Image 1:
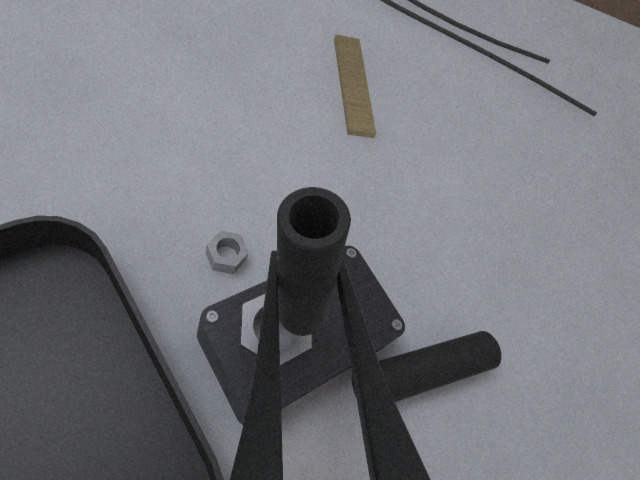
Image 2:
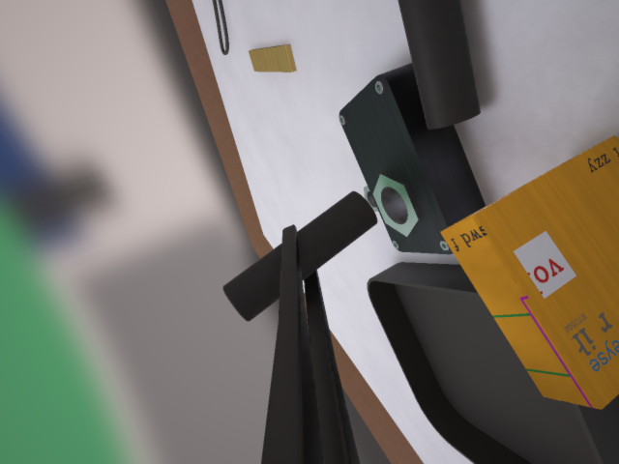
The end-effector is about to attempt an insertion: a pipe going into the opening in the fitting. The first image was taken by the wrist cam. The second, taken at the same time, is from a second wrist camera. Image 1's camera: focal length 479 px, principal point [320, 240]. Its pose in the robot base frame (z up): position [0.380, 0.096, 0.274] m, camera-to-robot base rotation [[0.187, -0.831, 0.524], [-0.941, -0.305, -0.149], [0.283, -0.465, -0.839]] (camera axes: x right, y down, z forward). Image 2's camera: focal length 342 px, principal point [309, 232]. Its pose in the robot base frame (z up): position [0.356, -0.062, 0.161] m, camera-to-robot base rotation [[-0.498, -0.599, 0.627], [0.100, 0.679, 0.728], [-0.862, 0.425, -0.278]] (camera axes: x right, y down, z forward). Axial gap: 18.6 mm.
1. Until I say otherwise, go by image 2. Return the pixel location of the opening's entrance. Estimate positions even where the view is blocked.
[393, 205]
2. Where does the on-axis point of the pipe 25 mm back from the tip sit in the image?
[326, 236]
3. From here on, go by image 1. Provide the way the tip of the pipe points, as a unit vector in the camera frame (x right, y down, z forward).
[-0.07, 0.47, 0.88]
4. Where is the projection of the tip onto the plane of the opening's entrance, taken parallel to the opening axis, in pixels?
[292, 325]
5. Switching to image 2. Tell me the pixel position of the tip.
[363, 208]
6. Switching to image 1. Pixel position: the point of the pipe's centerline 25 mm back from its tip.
[305, 290]
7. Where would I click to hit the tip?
[302, 311]
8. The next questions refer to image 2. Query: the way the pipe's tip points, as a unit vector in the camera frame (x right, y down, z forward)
[0.79, -0.59, 0.16]
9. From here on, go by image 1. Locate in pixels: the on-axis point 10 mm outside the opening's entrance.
[281, 318]
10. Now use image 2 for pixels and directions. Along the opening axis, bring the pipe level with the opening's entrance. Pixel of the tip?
[392, 194]
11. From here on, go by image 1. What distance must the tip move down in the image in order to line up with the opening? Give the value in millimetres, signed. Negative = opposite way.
1
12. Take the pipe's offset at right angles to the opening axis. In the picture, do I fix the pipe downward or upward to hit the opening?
Fix it downward in the picture.
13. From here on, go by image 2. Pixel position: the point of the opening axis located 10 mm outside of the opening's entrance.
[379, 213]
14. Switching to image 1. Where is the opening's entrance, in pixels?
[277, 325]
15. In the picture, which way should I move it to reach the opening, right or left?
left
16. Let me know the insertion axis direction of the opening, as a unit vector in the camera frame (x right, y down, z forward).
[-0.28, 0.46, 0.84]
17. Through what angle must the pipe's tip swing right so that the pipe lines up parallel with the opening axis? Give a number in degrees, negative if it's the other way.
-12
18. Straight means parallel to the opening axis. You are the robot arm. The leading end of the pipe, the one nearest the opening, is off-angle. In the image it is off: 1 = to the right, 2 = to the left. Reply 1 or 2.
1
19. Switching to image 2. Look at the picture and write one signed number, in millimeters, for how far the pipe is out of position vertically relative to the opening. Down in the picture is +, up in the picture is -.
-6 mm
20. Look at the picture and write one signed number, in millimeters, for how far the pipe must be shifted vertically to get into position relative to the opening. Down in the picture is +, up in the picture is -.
+6 mm
